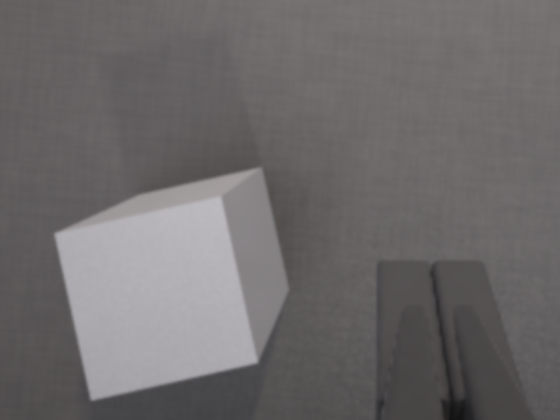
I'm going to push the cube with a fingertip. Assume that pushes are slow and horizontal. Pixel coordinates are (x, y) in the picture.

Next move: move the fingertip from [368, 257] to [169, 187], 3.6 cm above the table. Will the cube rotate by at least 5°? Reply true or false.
true
